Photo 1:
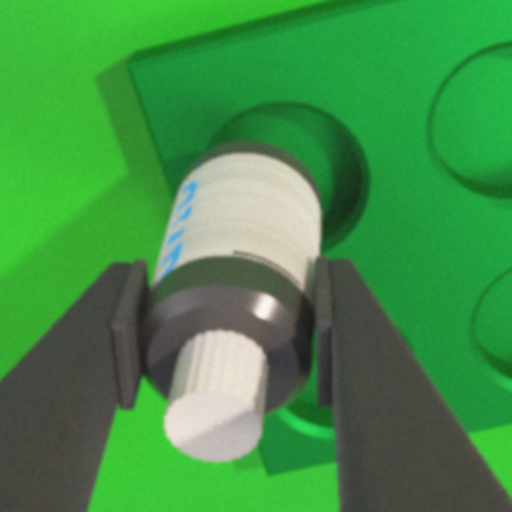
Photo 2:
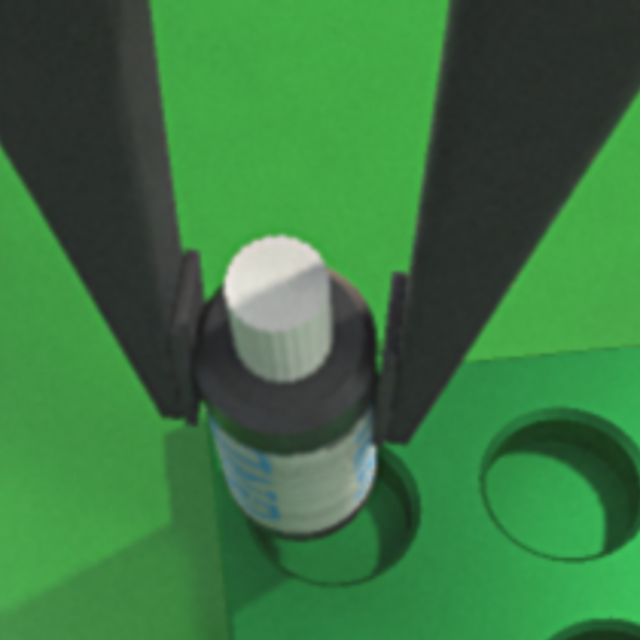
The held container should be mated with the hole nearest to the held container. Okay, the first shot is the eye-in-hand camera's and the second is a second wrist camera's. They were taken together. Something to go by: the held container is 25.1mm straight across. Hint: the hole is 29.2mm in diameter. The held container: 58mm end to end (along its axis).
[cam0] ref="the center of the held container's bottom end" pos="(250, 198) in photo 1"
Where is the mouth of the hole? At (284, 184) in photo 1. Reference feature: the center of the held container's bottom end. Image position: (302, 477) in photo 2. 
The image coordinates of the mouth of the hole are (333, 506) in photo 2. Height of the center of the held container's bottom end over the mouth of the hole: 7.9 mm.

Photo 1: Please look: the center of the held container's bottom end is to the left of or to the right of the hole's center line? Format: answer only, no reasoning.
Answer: Left
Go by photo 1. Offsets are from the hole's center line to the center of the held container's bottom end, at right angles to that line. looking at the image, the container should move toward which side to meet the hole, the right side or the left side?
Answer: the right side
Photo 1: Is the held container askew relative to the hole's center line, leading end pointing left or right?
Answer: Right
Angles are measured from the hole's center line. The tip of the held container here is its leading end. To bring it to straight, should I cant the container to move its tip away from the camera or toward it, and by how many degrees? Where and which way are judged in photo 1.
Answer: Tip away from the camera, 8°
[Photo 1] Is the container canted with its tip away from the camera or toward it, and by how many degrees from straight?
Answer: Tip toward the camera, 8°
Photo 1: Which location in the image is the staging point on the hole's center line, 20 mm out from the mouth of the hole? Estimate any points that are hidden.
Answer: (282, 227)
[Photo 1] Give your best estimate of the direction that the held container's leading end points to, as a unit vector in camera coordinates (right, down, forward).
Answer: [0.04, -0.55, 0.83]
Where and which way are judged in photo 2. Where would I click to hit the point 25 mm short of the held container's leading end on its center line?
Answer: (293, 411)
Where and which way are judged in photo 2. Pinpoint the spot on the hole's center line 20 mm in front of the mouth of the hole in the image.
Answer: (338, 445)
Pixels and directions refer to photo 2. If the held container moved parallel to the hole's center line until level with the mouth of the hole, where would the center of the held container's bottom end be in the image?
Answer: (301, 500)
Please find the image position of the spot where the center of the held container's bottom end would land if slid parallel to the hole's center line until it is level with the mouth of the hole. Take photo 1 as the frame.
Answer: (252, 182)
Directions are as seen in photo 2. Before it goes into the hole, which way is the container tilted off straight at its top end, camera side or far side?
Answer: Camera side
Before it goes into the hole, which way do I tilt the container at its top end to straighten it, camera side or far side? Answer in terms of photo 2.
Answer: Far side
